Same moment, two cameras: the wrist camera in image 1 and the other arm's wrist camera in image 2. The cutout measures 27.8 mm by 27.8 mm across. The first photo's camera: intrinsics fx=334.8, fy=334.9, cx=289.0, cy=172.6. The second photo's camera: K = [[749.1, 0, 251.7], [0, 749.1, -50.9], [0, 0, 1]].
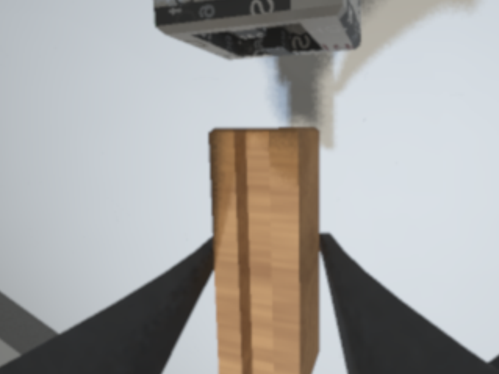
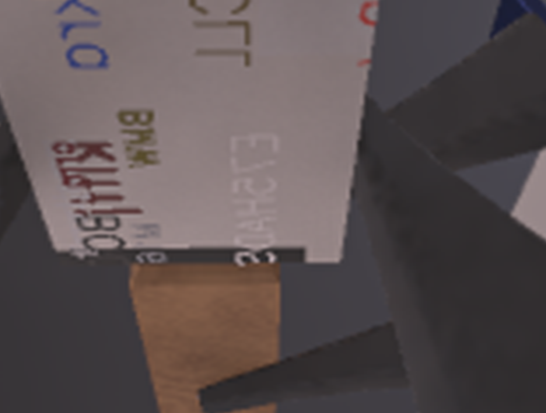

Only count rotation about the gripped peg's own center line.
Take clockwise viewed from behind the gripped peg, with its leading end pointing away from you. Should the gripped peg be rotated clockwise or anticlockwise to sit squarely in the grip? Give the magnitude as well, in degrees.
Clockwise, 17 degrees

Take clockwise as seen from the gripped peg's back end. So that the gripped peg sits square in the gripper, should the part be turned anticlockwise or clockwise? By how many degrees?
Clockwise, 17 degrees

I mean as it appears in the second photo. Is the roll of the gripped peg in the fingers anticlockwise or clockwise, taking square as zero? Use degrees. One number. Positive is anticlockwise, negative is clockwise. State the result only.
-17

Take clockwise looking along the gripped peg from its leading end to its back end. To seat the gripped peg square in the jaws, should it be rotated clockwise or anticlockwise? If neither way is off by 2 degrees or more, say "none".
Anticlockwise

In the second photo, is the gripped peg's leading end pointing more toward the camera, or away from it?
Toward
